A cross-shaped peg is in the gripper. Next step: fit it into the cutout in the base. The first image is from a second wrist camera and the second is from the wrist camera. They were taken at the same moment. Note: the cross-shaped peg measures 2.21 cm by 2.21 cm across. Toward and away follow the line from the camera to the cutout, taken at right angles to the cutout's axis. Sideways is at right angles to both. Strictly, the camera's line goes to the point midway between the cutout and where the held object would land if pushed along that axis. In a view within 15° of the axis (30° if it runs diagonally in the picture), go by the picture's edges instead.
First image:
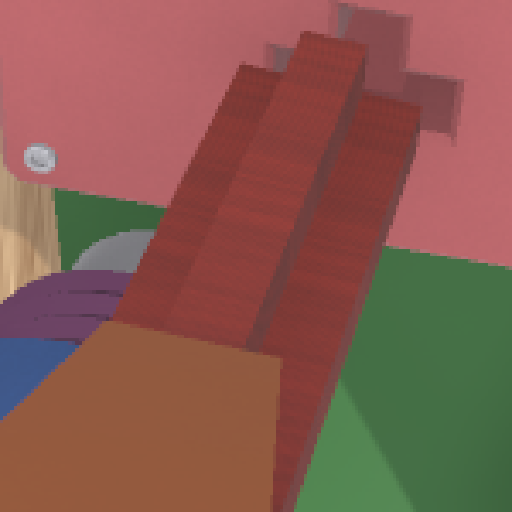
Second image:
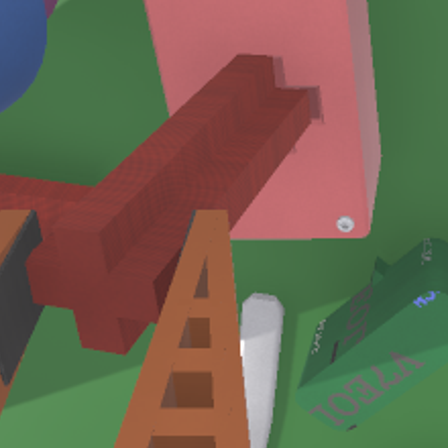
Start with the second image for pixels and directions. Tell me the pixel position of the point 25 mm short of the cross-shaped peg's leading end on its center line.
x=209, y=160
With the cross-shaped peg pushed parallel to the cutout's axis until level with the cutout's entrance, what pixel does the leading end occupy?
x=264, y=93
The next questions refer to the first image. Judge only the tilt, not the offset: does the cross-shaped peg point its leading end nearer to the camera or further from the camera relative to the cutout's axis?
nearer
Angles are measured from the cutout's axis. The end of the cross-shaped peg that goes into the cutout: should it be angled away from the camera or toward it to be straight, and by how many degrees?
Away from the camera, 11°
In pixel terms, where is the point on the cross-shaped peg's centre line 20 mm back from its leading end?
x=281, y=224
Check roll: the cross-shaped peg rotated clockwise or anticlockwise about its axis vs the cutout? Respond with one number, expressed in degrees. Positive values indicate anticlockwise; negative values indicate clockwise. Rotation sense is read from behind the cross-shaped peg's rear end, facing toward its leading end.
-1
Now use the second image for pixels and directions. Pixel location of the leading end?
x=260, y=102
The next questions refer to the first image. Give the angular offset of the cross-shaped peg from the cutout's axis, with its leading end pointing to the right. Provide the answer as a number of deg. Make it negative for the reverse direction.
1
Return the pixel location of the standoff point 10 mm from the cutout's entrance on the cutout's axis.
x=346, y=139
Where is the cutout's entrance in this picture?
x=362, y=95
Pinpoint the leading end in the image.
x=330, y=108
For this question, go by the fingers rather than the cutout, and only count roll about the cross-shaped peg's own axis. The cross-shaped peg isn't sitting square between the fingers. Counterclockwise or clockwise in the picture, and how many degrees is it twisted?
Counterclockwise, 3°
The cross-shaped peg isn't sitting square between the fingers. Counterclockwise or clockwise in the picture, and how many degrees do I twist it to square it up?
Clockwise, 3°
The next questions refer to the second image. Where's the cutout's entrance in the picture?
x=267, y=106
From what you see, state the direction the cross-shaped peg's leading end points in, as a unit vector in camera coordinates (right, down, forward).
[0.28, -0.41, 0.87]
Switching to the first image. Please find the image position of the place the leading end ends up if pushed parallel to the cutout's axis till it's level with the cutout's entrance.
x=336, y=92
